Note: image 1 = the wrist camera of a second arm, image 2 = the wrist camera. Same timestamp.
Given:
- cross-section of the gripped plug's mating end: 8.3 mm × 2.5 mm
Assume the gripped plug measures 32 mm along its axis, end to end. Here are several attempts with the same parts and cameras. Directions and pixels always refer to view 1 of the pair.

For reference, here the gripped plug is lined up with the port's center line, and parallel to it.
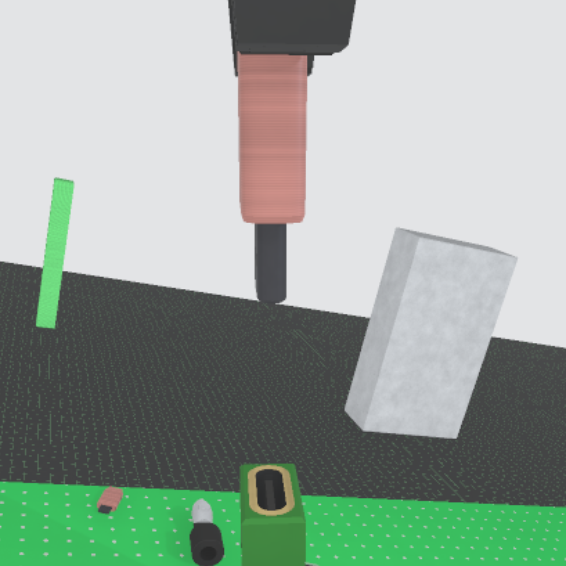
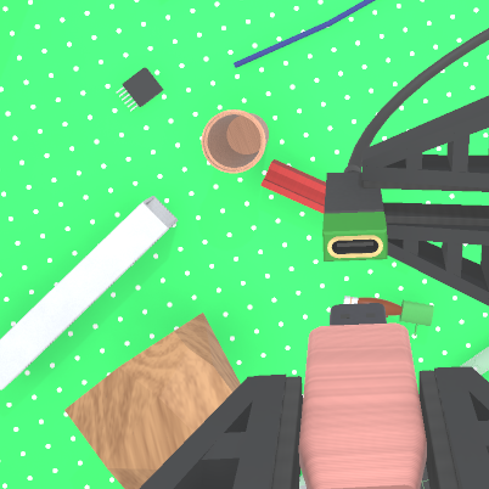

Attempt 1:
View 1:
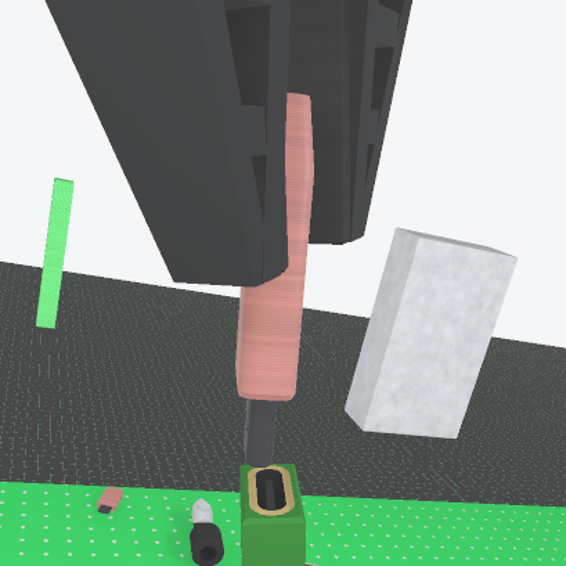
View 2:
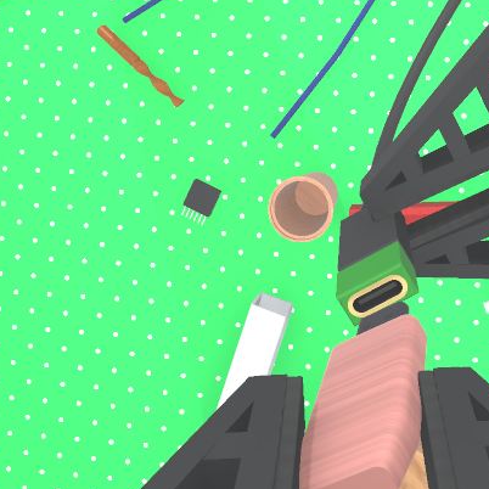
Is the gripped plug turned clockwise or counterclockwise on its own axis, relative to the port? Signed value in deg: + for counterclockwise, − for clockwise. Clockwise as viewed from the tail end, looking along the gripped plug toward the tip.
0
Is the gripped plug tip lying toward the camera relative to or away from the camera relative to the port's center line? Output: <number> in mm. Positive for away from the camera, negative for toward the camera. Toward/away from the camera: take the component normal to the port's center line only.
0
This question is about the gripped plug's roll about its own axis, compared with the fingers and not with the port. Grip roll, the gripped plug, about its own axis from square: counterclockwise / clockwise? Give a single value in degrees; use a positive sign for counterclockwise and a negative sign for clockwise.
29

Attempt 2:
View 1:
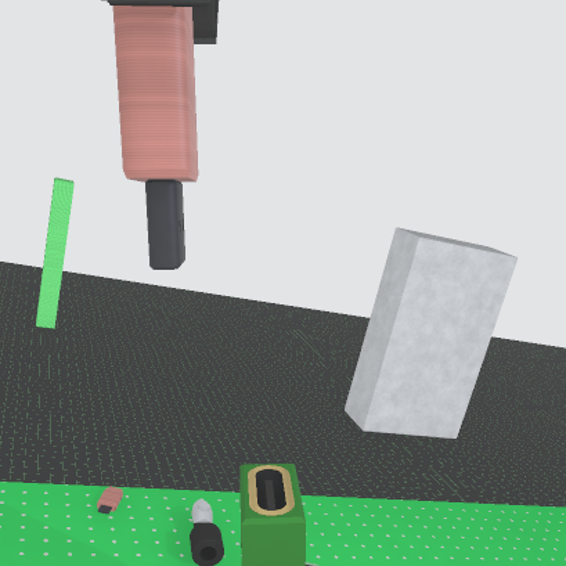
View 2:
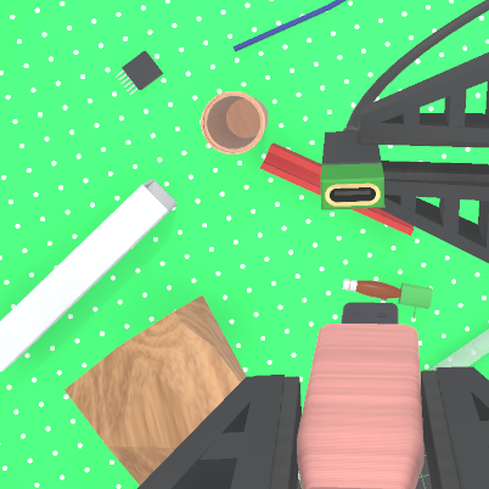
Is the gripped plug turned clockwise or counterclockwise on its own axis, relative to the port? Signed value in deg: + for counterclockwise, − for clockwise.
0
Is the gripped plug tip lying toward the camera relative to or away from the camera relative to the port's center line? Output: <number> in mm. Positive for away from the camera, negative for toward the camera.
-2
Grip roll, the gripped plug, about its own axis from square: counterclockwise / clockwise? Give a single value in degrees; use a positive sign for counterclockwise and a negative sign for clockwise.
0

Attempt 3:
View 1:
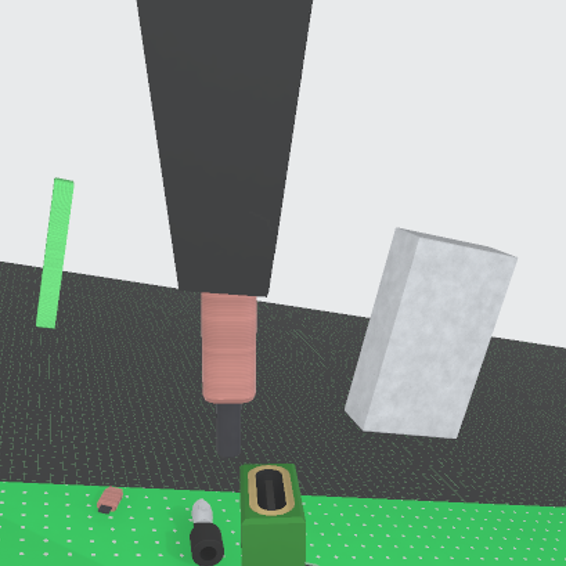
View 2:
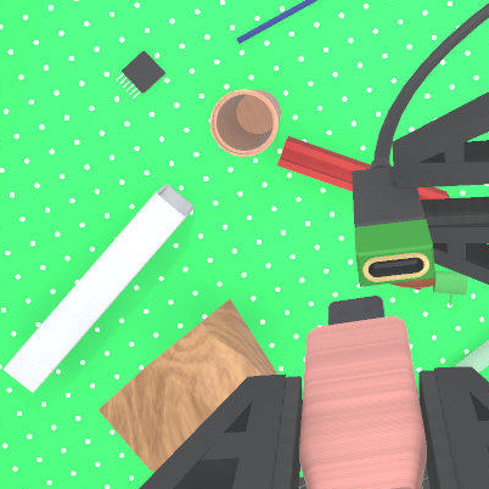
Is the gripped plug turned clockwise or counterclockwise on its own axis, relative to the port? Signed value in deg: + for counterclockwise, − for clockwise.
2
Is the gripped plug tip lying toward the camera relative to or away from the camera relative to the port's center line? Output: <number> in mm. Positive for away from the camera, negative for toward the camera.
7
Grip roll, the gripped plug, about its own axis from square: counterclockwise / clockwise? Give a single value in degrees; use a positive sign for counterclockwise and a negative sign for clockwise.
6
